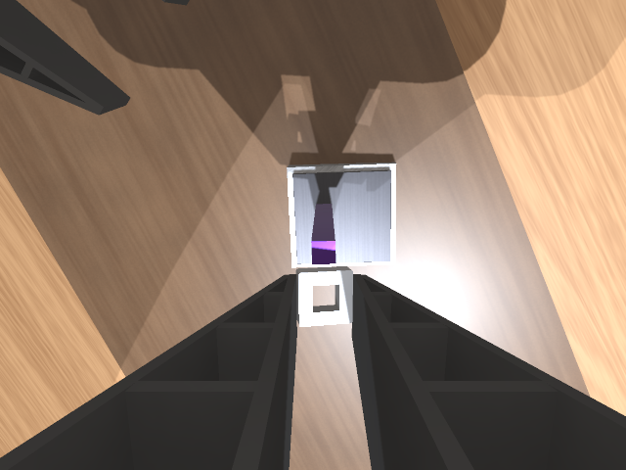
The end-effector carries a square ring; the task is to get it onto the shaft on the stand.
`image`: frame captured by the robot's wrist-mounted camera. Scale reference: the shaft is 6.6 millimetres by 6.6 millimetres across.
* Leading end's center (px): (322, 292)
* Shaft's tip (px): (323, 252)
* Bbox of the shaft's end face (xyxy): [311, 240, 336, 264]
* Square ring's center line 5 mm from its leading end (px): (326, 298)
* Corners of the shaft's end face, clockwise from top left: (311, 241), (335, 240), (336, 263), (312, 264)
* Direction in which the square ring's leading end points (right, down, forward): [-0.19, -0.15, 0.97]
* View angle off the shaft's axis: 16°
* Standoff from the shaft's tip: 3.5 mm
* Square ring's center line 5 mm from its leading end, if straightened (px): (322, 300)
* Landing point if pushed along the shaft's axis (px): (322, 288)
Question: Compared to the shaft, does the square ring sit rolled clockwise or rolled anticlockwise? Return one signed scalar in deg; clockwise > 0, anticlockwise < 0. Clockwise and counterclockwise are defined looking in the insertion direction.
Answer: +2
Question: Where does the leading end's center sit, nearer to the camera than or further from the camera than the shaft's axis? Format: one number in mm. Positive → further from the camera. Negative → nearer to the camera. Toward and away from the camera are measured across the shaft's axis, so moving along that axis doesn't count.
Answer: +10.3
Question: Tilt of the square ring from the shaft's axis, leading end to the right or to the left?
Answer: Left
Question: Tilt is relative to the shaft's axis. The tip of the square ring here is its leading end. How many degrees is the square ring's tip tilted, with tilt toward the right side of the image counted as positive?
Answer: -12°
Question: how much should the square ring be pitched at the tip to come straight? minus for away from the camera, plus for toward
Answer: +5°
